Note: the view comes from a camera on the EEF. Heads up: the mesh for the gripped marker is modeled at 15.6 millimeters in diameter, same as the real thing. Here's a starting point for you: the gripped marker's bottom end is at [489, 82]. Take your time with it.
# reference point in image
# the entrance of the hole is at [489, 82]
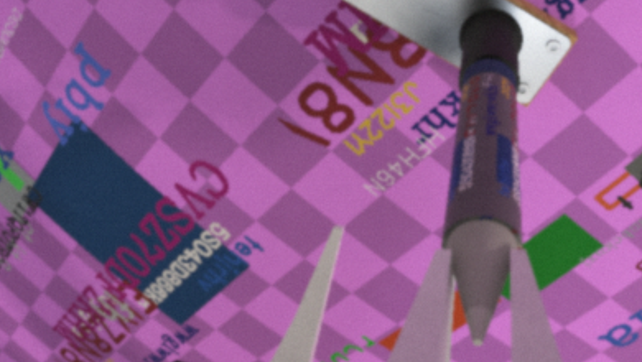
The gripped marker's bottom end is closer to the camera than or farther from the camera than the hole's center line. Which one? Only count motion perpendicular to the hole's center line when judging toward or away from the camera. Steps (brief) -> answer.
Leading end at [489, 82], hole at [489, 82]
Gap along the axis ≈ 7.8 mm
Pushed straight in, it lands at [489, 70]
Its miss has a component of 11.9 px closer to the camera
Scale that way ≈ 2.98 px/mm
Offset = 11.9 / 2.98 = 4.0 mm
Final answer: Closer
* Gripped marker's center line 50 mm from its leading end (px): [485, 179]
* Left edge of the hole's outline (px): [462, 81]
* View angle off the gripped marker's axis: 26°
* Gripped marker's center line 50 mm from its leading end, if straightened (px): [485, 179]
